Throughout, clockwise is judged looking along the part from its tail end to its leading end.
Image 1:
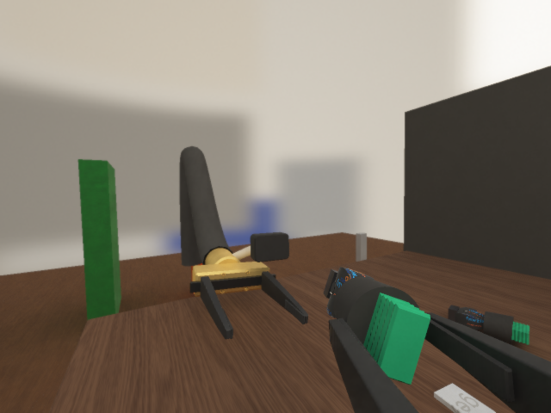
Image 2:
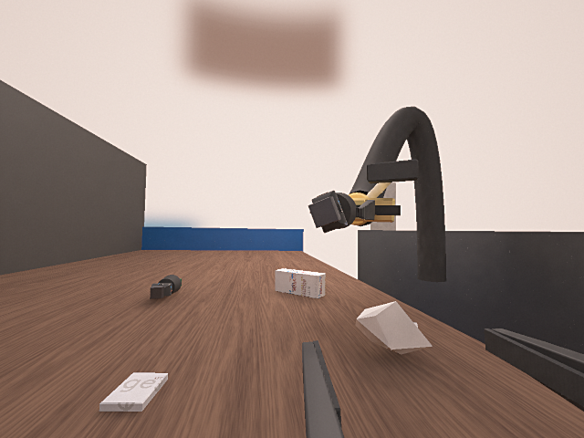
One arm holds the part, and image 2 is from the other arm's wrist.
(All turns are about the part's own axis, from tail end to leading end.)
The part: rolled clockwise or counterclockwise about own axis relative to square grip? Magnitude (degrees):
clockwise, 22.1°

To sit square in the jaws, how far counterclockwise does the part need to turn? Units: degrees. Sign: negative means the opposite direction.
22.1
